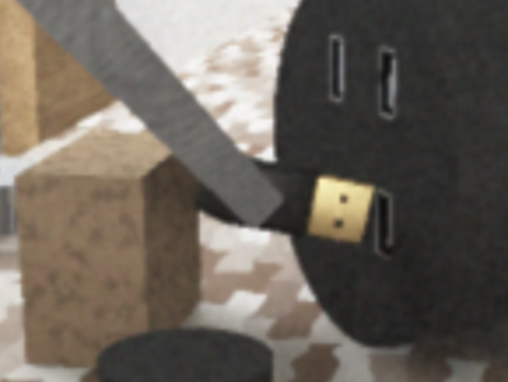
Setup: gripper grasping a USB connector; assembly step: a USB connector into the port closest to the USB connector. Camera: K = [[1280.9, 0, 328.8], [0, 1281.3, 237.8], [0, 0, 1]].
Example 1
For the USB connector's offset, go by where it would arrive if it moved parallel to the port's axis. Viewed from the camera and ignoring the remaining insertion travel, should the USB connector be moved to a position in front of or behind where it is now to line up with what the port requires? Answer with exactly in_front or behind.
in_front
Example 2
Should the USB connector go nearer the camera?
Yes
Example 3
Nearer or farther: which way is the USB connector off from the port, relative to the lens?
Farther
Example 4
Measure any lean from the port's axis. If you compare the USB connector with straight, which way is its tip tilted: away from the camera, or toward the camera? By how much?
Toward the camera, 10 degrees
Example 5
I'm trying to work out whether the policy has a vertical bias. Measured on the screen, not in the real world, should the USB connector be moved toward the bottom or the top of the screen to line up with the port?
Bottom
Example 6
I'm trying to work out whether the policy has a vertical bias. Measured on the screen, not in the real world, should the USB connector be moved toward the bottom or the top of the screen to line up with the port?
Bottom
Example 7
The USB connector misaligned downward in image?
No
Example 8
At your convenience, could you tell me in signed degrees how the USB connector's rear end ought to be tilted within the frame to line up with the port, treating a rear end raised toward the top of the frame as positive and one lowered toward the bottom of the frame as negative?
-17°
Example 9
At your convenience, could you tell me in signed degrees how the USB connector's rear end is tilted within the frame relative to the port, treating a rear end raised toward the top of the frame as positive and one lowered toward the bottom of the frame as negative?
+17°
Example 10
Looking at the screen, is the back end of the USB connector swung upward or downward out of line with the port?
upward
